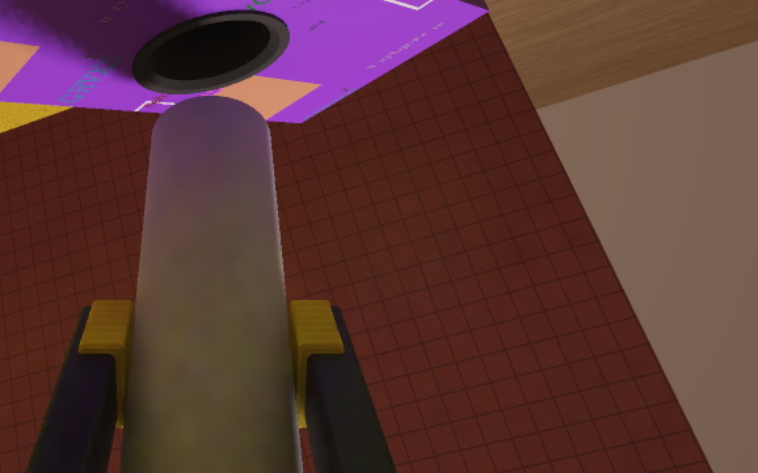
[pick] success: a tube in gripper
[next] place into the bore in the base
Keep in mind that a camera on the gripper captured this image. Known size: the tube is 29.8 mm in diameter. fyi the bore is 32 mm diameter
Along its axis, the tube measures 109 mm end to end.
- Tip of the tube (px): (211, 139)
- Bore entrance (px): (212, 58)
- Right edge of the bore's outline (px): (272, 42)
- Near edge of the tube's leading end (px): (204, 95)
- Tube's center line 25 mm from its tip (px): (211, 220)
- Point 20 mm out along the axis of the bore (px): (231, 129)
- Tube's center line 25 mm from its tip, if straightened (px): (236, 236)
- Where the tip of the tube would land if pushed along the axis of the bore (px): (193, 71)
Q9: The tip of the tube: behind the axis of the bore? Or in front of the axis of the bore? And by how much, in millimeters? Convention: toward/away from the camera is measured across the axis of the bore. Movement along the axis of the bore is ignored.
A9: 4.9 mm behind
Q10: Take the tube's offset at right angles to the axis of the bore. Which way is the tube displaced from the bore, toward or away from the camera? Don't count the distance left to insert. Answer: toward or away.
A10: away
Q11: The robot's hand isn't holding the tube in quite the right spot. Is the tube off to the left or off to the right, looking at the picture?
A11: It's off to the left.
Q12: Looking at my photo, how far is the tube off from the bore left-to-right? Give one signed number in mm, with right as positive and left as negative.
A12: -5.6 mm
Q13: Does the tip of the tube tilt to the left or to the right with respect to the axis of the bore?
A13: Right
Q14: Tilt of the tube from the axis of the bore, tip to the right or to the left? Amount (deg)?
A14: 10° right
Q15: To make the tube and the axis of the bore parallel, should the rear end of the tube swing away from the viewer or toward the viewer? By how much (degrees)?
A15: 26° away
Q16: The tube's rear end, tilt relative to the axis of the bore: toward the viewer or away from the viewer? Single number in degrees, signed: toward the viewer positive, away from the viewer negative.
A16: 26
